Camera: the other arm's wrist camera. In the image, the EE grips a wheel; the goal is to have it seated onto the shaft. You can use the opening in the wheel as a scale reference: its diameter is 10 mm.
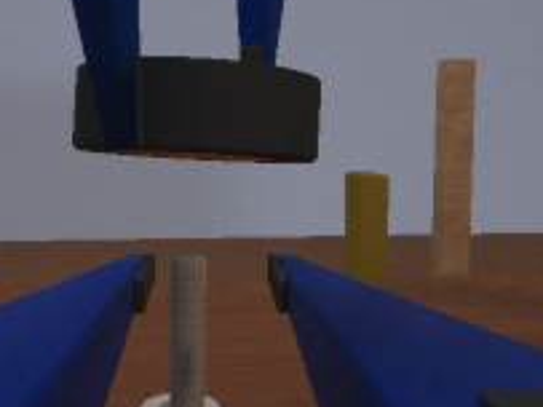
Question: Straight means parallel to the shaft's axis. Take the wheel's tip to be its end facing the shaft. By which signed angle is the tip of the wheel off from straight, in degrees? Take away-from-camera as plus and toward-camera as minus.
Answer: -5.0°
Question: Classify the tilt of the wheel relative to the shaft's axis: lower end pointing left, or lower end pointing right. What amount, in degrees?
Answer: 3.0° left
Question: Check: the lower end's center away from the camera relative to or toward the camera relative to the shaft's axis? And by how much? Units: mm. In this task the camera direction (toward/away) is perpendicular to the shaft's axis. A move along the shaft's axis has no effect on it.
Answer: Can't tell exactly from this view: probably between 1.0 mm toward and 12.0 mm away. I'd look again from closer, or from another side.
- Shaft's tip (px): (187, 257)
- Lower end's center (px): (195, 156)
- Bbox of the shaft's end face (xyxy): [169, 253, 205, 260]
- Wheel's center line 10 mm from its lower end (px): (197, 113)
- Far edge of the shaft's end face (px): (187, 253)
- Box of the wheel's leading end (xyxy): [72, 147, 317, 163]
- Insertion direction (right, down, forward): [0.00, 1.00, 0.08]
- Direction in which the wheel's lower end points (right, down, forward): [-0.05, 1.00, -0.01]
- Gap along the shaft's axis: 22.8 mm
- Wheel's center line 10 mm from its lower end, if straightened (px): (195, 112)
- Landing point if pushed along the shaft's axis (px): (194, 254)
